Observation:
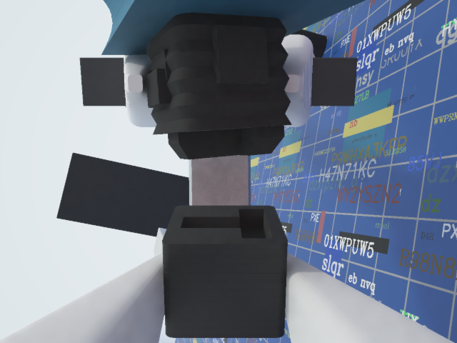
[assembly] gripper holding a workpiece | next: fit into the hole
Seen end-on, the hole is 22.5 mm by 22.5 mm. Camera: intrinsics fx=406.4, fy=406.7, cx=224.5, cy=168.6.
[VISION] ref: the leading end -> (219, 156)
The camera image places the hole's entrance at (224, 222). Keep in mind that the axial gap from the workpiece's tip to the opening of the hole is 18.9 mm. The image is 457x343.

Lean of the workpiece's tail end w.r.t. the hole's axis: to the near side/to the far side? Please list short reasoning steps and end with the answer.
If it were straight, the workpiece would be seen about 80° from end-on
It's seen about 87° from end-on
Its tail end leans 87 - 80 = 7° to the far side, so its leading end points to the near side
=> far side
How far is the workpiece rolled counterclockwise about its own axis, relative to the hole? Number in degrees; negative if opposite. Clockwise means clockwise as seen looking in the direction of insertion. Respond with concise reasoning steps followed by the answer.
Across its leading end, its midline runs from (184, 159) to (252, 152)
Matched to the hole, that would run from (182, 158) to (257, 153)
So it's rolled about 24° counterclockwise
=> 24
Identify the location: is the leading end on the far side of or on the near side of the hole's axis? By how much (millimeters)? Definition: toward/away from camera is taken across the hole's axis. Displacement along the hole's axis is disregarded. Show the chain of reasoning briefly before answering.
Leading end at (219, 156), hole at (224, 222)
Gap along the axis ≈ 18.9 mm
Pushed straight in, it lands at (220, 231)
Its miss has a component of 9.2 px to the near side
Scale that way ≈ 1.38 px/mm
Offset = 9.2 / 1.38 = 6.7 mm
=> 6.7 mm to the near side
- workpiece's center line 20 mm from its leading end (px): (214, 70)
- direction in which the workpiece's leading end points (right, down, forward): [0.07, 0.99, 0.09]
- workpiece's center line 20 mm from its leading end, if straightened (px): (219, 68)
